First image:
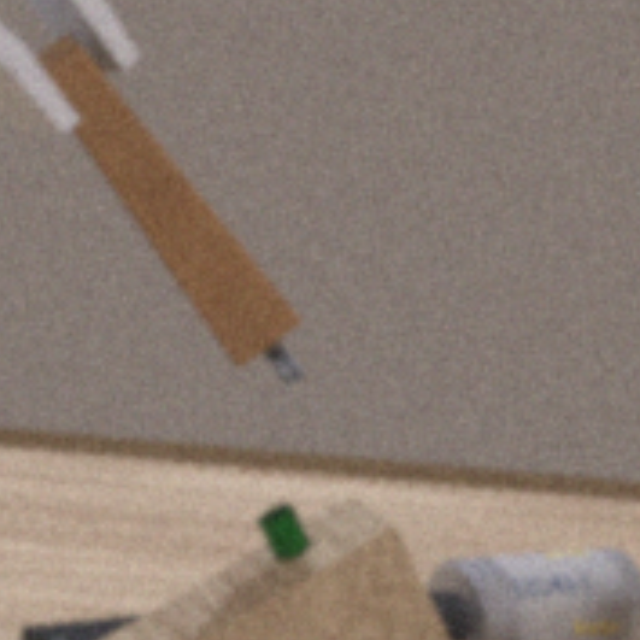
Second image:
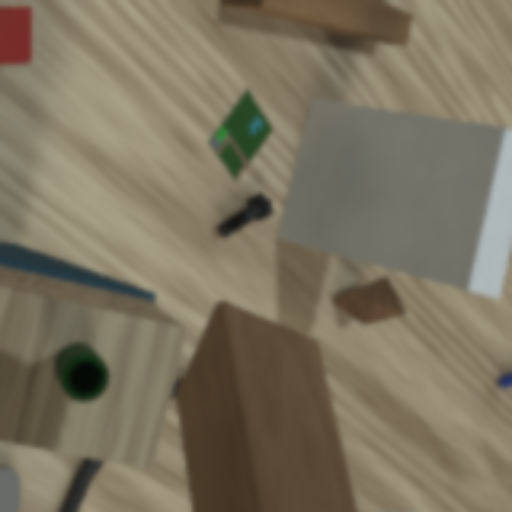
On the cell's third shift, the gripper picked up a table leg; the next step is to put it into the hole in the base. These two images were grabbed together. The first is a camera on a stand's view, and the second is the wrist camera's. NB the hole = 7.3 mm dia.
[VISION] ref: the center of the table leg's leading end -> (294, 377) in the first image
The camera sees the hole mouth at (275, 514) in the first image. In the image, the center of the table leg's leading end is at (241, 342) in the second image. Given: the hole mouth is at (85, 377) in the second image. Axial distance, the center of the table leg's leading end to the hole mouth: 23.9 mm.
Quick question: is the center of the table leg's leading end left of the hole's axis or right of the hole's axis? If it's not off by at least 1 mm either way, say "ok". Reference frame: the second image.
Right
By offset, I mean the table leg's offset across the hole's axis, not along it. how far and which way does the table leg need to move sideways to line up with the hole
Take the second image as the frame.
27.9 mm left
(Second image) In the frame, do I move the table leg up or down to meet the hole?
down
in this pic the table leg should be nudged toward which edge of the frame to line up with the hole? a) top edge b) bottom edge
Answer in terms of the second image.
b
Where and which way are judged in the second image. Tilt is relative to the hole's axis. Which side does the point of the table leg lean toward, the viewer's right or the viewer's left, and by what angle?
The viewer's right, 14°
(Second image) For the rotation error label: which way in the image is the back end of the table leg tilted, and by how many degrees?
Left, 14°
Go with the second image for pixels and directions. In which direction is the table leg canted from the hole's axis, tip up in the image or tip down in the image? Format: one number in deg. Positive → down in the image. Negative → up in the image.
-6
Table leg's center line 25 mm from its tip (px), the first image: (244, 311)
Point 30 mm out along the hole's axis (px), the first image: (226, 416)
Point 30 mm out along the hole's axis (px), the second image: (111, 413)
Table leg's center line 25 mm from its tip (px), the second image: (249, 384)
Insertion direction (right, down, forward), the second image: [-0.26, 0.05, 0.97]
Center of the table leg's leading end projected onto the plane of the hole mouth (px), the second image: (209, 321)
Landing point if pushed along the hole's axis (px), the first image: (330, 453)
